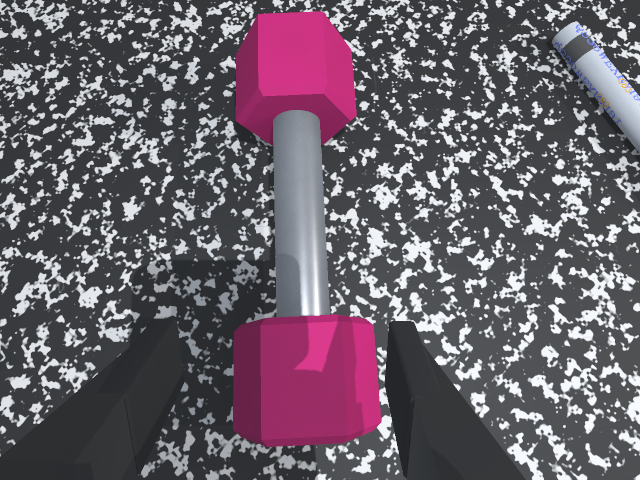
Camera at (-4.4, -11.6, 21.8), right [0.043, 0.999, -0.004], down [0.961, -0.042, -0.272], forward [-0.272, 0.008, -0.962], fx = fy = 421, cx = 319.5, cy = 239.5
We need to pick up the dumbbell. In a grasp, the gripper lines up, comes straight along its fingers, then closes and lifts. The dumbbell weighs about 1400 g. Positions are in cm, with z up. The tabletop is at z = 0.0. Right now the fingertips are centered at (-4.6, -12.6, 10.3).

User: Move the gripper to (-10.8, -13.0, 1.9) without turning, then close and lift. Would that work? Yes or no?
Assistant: Yes

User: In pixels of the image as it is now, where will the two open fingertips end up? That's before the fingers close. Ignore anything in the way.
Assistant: (234, 225) and (343, 226)
